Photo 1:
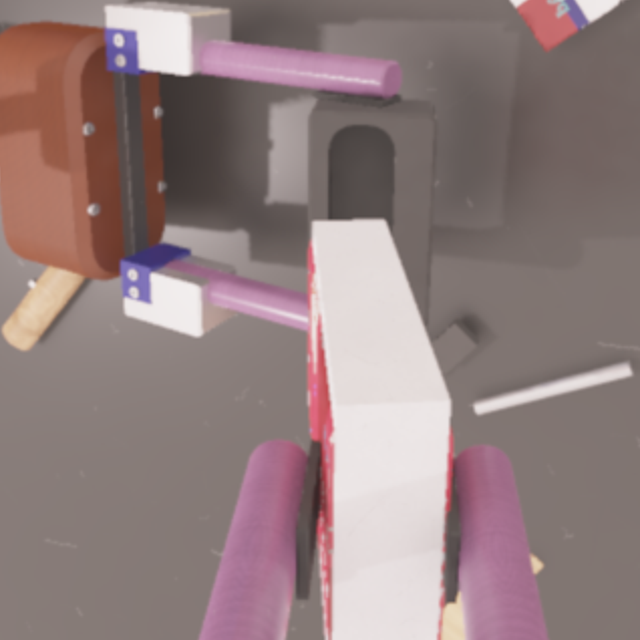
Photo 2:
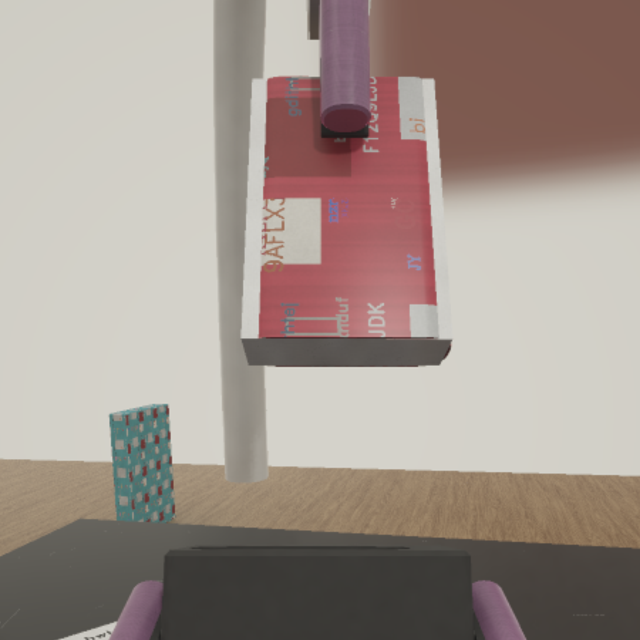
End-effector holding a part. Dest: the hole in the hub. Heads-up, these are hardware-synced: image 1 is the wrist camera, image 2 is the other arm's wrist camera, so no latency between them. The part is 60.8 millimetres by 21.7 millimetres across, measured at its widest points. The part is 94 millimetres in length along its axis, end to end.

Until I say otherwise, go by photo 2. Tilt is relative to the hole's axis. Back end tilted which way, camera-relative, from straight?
Away from the camera.

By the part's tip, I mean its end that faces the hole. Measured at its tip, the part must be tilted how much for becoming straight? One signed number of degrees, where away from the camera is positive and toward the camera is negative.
+8°

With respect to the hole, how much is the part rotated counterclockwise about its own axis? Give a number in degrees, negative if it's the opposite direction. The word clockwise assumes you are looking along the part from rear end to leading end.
0
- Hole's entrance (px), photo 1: x=360, y=212
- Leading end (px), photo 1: x=347, y=322
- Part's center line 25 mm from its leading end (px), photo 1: x=354, y=365
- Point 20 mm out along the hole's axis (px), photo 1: x=357, y=232
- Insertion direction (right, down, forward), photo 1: [-0.01, -0.29, 0.96]
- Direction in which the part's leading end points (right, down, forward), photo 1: [-0.14, -0.29, 0.95]
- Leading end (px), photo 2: x=347, y=352
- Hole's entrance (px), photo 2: x=300, y=547
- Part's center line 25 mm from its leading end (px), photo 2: x=346, y=278
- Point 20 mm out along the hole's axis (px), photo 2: x=301, y=477
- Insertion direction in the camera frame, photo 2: [0.00, 0.98, -0.17]
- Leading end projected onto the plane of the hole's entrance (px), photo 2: x=348, y=548
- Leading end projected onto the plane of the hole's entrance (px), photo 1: x=356, y=249
